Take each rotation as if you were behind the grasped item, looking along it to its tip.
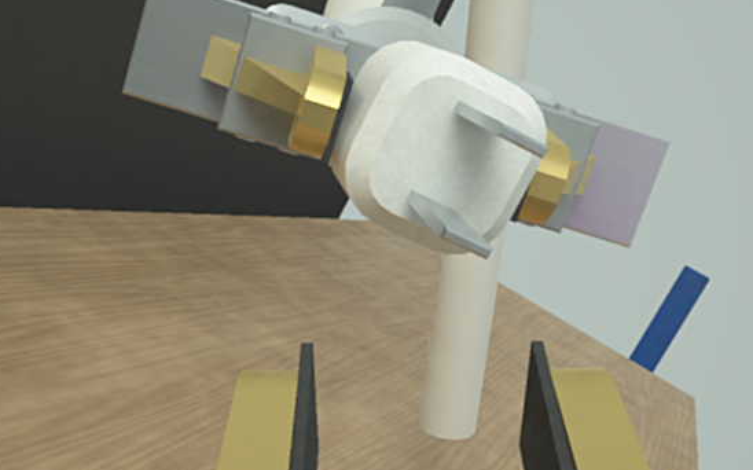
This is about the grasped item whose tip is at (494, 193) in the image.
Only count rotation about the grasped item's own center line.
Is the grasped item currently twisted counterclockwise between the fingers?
yes

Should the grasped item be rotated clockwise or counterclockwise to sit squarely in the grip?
clockwise
